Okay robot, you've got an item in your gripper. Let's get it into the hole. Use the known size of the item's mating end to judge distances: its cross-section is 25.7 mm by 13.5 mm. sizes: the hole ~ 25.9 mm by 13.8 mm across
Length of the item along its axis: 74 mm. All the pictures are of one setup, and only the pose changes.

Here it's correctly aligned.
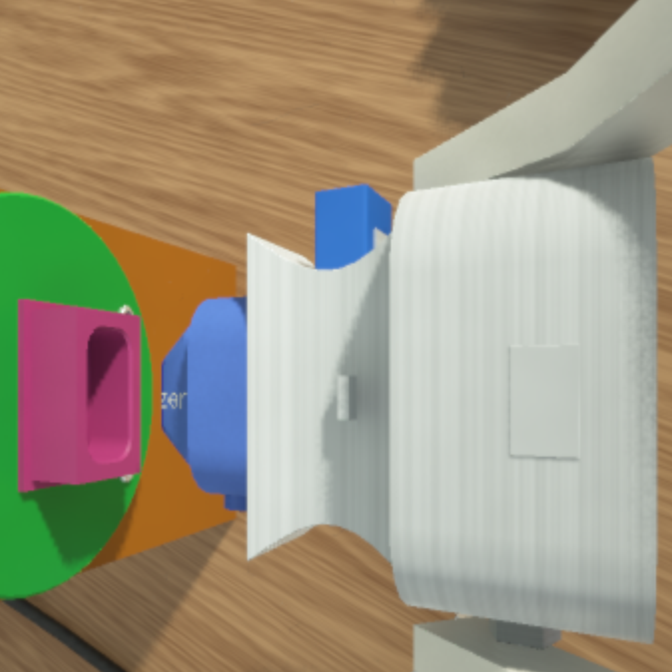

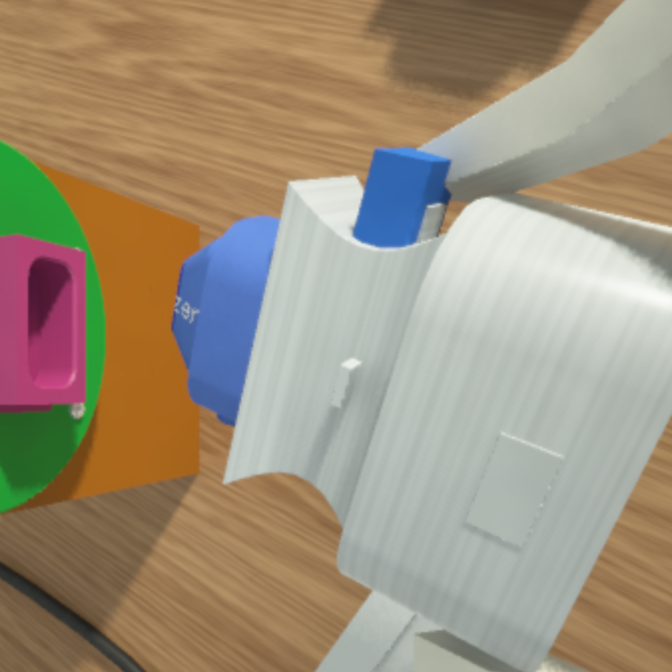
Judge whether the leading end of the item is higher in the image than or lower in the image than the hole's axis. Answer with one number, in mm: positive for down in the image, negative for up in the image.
-3.7

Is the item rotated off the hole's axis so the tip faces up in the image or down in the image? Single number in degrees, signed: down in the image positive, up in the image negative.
-21

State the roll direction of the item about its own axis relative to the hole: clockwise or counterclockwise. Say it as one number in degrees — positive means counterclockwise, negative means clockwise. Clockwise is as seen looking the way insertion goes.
16

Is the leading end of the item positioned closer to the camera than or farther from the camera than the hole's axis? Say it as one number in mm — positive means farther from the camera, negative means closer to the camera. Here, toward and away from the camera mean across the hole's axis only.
2.5

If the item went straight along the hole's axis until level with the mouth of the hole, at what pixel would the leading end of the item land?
(60, 305)

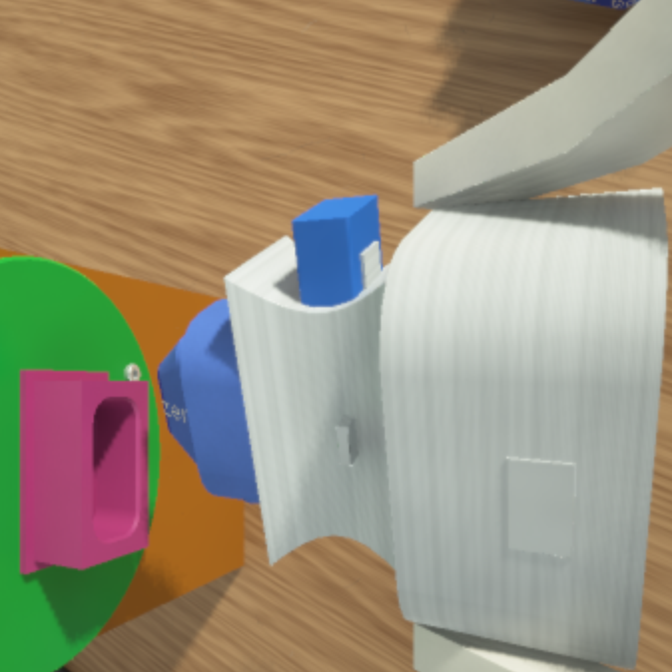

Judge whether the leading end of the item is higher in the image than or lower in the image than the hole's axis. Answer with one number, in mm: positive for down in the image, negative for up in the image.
-14.4

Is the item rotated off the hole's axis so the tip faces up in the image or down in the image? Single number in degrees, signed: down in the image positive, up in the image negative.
-3

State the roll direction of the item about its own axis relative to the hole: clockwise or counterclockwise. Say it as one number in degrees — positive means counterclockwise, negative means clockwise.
25

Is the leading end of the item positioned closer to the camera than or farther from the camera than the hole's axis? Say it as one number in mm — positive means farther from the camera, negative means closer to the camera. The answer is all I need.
4.6

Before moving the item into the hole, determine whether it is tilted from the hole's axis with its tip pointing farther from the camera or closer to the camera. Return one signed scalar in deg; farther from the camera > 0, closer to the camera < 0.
0

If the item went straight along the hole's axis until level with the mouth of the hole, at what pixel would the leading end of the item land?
(134, 394)

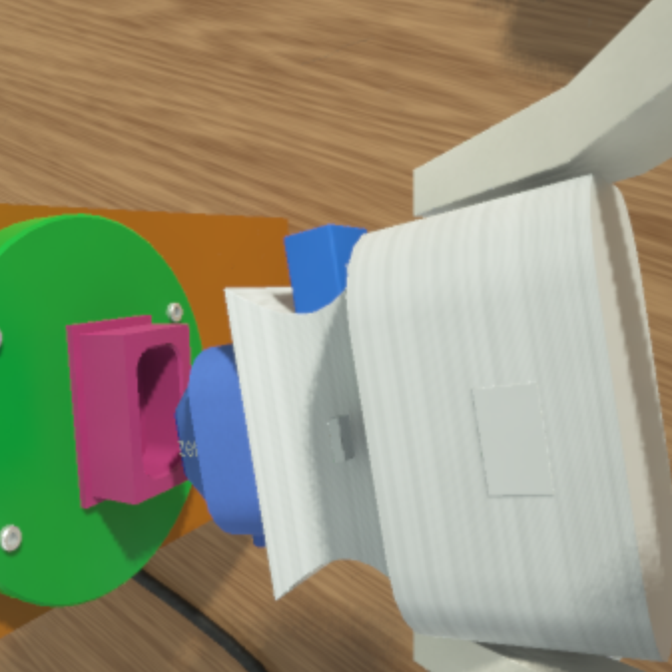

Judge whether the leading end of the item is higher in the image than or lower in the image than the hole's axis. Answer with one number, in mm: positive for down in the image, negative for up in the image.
5.3

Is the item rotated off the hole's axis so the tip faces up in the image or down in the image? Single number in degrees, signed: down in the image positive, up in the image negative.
9

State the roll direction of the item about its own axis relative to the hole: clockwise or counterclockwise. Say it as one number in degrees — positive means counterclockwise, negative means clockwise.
-3

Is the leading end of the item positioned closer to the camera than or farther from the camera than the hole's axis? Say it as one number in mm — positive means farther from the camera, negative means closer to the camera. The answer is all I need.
-0.4

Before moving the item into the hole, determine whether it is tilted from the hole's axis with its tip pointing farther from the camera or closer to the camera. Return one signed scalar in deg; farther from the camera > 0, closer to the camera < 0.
3

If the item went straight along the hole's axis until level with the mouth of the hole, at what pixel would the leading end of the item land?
(159, 436)

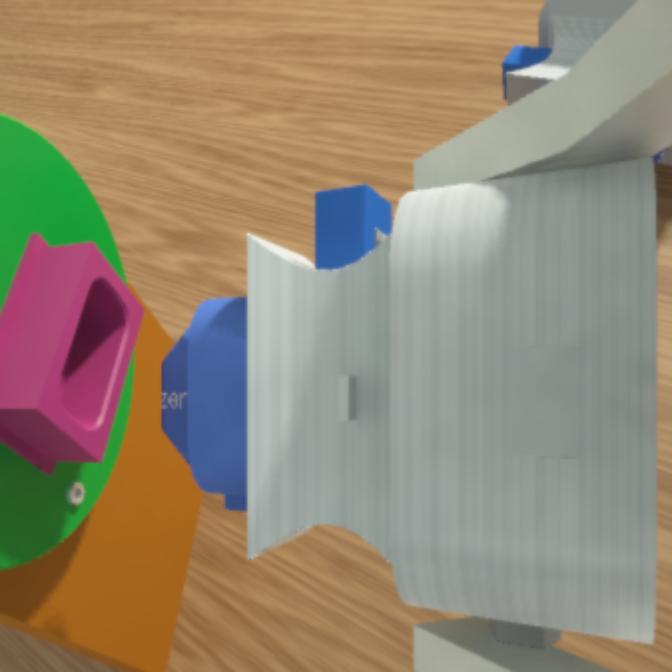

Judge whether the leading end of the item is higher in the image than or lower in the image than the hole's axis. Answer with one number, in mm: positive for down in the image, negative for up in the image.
8.0

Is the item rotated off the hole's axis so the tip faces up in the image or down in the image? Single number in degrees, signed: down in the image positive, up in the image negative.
0

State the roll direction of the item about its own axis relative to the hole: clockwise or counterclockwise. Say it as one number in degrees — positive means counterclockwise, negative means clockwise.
29

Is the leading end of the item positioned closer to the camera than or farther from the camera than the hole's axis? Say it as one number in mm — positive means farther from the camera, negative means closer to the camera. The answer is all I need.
12.6

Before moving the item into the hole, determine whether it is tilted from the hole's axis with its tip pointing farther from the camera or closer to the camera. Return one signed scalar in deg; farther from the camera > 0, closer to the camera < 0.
5

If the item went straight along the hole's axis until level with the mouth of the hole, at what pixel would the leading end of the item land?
(133, 395)

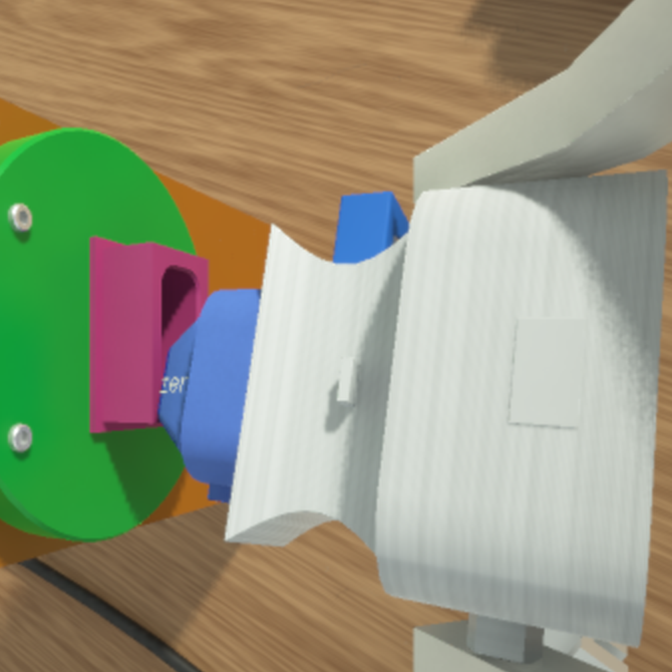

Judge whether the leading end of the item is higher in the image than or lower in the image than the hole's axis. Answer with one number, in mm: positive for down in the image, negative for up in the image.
9.6

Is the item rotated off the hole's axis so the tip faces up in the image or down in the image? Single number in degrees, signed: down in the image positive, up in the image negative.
-3

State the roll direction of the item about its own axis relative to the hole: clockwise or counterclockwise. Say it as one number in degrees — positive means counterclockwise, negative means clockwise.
-13

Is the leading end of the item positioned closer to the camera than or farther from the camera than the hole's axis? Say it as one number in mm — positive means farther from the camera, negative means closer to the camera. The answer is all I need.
-5.9

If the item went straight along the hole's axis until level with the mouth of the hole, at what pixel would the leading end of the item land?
(166, 386)
